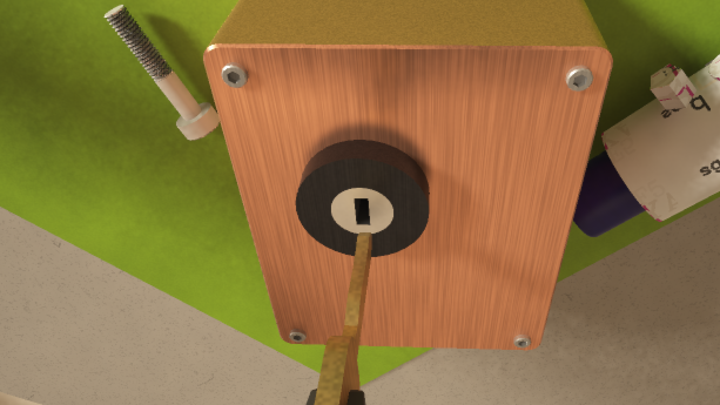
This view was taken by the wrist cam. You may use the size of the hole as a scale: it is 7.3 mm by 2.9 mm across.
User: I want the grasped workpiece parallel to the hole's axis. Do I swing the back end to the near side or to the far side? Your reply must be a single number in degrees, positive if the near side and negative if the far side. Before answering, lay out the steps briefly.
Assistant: Tip at (365,235)
30 mm back along its center line: (345,368)
If it were straight, that would be at (348,368)
The difference has a component of 0.2 px to the far side
At about 3.38 px/mm, that's 0.2 / 3.38 = 0.1 mm
Its back end leans asin(0.1 / 30) = 0° that way
So: 0
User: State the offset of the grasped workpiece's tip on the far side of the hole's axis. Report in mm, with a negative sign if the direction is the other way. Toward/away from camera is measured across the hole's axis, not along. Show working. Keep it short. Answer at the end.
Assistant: Tip at (365,235), hole at (362,211)
Gap along the axis ≈ 3.9 mm
Pushed straight in, it lands at (367,222)
Its miss has a component of 10.0 px to the far side
Scale that way ≈ 3.55 px/mm
Offset = 10.0 / 3.55 = 2.8 mm
So: 2.8
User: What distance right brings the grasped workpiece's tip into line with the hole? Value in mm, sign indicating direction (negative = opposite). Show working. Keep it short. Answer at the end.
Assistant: Tip at (365,235), hole at (362,211)
Gap along the axis ≈ 3.9 mm
Pushed straight in, it lands at (367,222)
Its miss has a component of 6.8 px right
Scale that way ≈ 4.92 px/mm
Offset = 6.8 / 4.92 = 1.4 mm
So: -1.4
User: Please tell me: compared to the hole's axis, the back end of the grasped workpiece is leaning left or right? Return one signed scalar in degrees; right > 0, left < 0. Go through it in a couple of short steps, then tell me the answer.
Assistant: Tip at (365,235)
30 mm back along its center line: (345,368)
If it were straight, that would be at (348,368)
The difference has a component of 2.7 px left
At about 6.25 px/mm, that's 2.7 / 6.25 = 0.4 mm
Its back end leans asin(0.4 / 30) = 1° that way, so its tip points right
So: -1
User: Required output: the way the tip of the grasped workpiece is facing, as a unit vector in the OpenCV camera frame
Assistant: [0.05, -0.67, 0.74]
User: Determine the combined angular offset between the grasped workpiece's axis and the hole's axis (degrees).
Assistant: 1°
